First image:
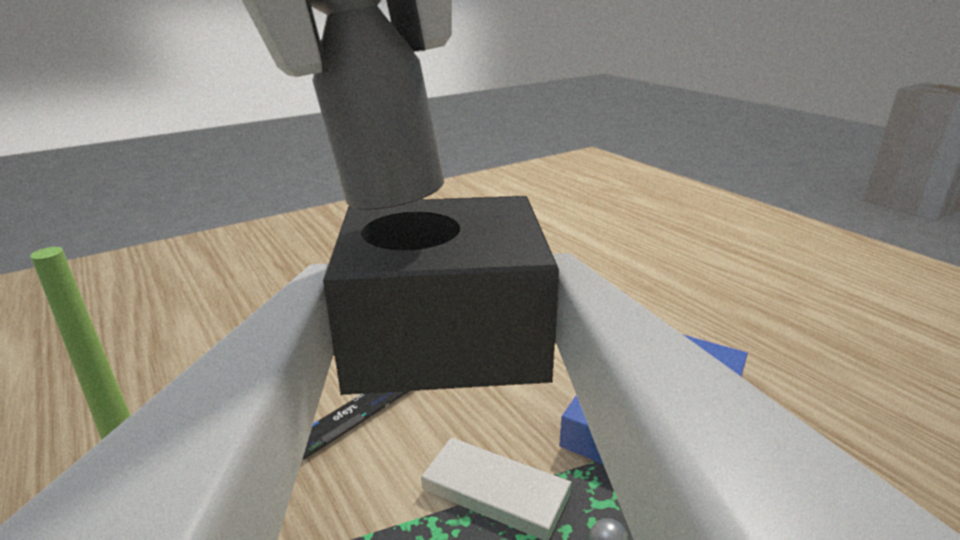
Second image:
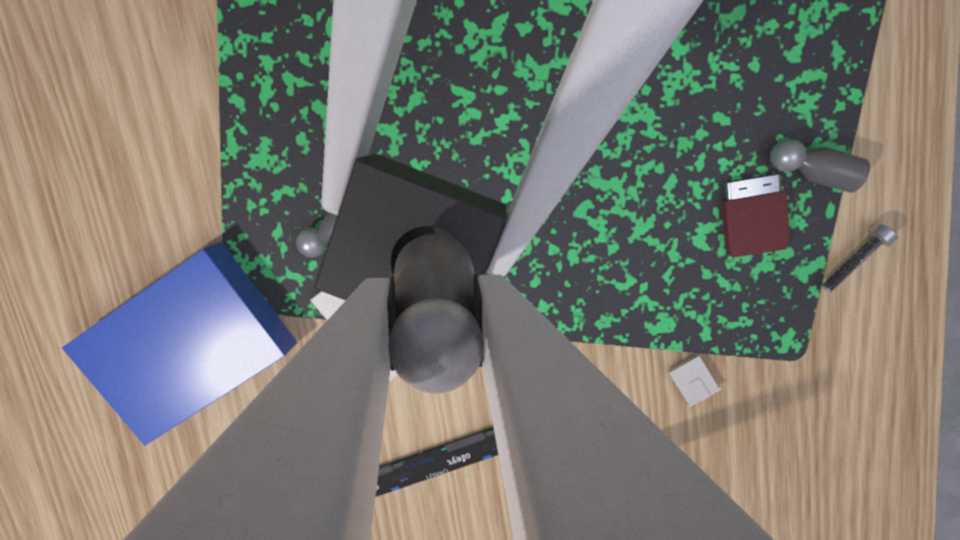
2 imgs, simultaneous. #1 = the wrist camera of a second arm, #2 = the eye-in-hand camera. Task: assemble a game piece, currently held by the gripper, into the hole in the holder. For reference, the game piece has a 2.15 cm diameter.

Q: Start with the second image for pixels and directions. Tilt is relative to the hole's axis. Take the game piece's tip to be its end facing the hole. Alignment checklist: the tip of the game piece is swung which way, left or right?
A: left
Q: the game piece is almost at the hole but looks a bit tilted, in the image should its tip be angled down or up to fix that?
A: its tip should be angled down.
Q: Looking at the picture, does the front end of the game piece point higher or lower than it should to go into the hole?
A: higher
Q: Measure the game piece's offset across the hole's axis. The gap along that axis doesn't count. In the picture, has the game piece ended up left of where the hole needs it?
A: No
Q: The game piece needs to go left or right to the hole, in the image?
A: Left
